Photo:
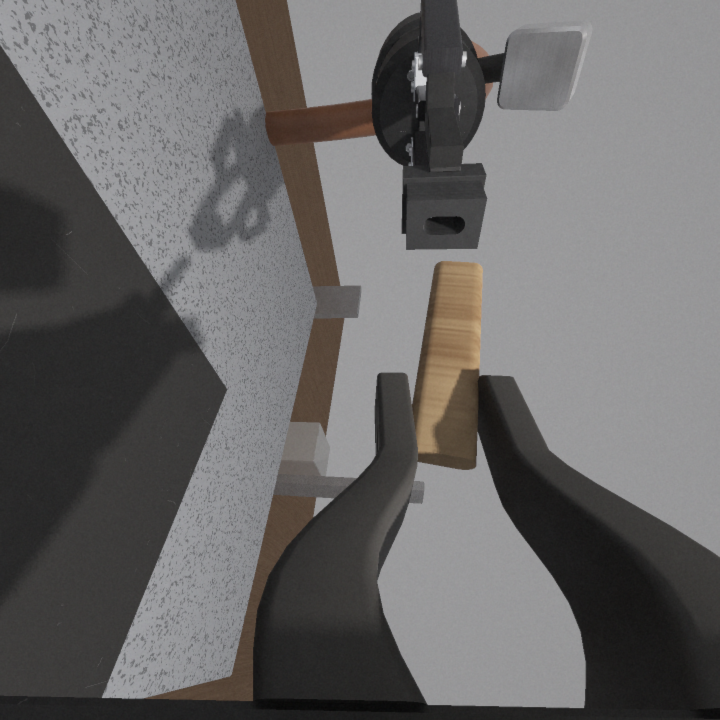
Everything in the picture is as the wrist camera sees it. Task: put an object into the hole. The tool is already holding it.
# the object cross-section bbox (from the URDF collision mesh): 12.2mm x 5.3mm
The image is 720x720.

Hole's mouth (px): x=443, y=225
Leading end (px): x=458, y=270
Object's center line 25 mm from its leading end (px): x=450, y=343
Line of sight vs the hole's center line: 27.9°
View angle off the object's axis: 37.8°
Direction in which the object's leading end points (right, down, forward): [0.22, -0.78, 0.58]
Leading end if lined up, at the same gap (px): x=451, y=277

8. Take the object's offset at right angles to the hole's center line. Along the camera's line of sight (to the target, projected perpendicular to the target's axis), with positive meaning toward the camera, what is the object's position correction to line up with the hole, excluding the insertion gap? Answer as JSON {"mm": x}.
{"mm": -2}

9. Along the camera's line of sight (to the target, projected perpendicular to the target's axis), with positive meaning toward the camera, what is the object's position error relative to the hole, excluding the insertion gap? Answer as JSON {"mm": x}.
{"mm": 2}

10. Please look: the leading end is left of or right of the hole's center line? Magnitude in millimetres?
2 mm right

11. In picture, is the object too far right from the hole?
Yes

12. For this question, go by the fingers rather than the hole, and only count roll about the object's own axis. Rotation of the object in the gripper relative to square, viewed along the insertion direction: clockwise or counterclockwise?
Counterclockwise

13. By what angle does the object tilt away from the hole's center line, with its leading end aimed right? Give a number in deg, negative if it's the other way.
+9.3

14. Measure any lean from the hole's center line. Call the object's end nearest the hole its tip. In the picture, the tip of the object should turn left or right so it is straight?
left

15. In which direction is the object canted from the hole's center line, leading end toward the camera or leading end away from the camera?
Toward

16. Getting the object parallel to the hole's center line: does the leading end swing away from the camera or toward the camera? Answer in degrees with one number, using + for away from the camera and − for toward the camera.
+2.3
